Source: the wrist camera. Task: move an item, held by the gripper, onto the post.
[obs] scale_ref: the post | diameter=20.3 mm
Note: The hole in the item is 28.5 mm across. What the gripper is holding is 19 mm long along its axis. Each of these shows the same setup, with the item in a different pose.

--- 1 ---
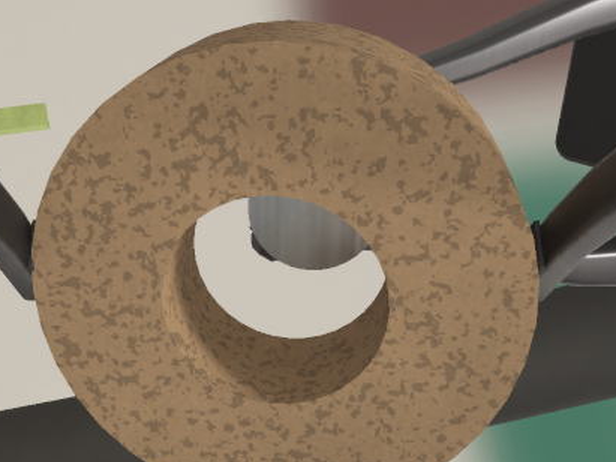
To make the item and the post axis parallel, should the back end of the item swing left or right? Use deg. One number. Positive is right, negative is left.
8

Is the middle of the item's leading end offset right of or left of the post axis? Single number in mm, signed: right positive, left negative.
-5

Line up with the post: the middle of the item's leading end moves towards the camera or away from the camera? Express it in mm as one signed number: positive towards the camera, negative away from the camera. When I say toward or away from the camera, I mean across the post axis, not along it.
3
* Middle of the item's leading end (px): (290, 250)

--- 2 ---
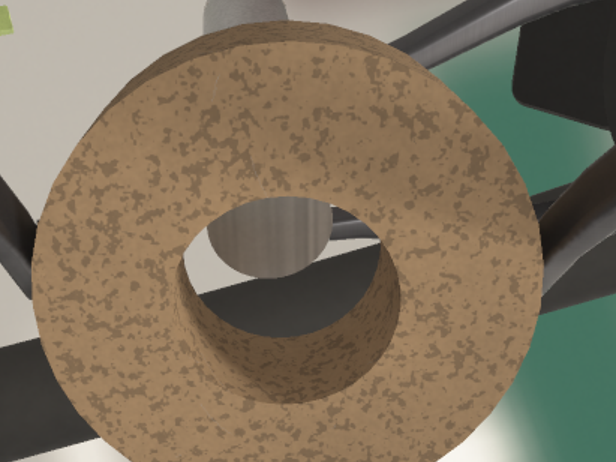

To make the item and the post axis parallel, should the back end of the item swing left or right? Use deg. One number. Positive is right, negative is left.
2

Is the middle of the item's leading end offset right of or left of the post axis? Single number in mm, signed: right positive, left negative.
1

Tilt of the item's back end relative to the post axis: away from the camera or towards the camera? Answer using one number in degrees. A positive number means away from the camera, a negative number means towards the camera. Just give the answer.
-8

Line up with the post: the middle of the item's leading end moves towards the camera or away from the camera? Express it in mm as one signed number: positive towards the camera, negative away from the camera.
-3
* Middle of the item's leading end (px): (281, 250)

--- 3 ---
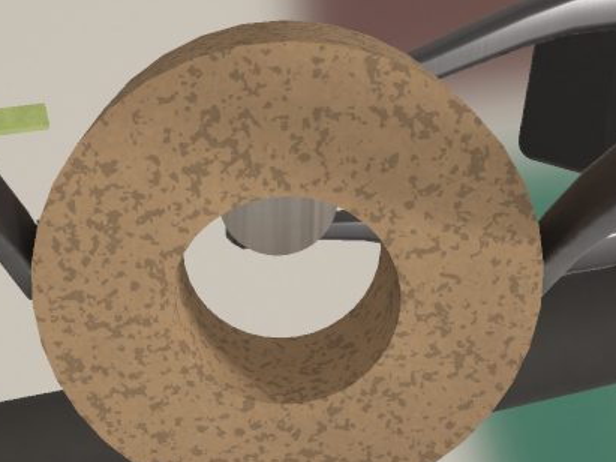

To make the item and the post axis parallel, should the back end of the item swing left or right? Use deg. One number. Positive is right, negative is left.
0

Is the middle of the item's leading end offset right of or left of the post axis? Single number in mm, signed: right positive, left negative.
0

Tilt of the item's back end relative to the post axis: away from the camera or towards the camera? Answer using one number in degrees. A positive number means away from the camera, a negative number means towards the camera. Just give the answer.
0

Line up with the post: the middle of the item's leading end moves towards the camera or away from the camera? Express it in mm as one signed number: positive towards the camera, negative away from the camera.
0
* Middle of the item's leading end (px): (281, 250)
